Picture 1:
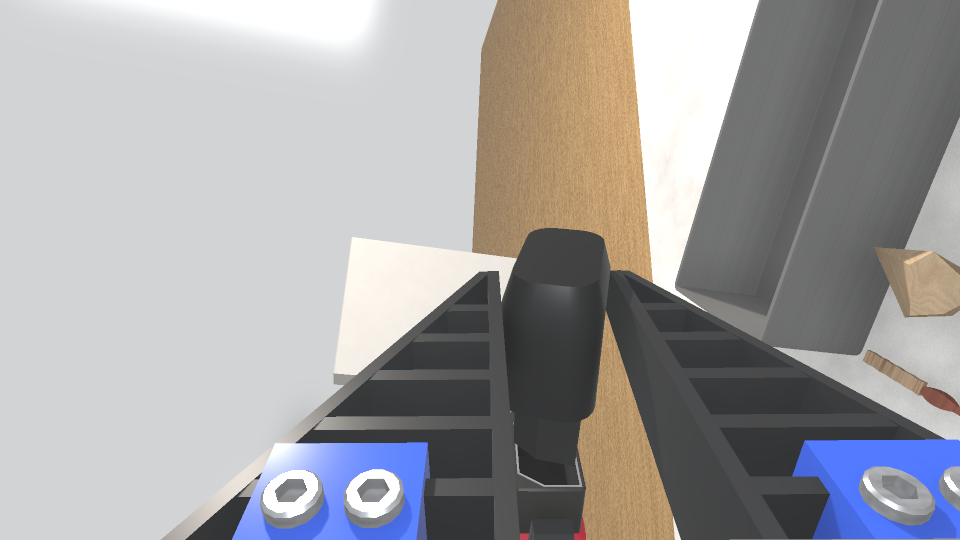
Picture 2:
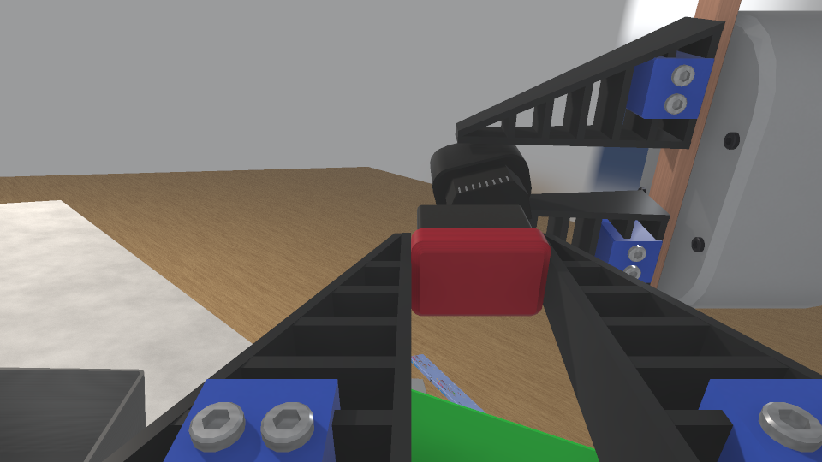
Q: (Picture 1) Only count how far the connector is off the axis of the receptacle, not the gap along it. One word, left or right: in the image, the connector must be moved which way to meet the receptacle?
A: left
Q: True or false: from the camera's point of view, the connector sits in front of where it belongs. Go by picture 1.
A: True
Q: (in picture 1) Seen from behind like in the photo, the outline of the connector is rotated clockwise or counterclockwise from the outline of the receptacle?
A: clockwise
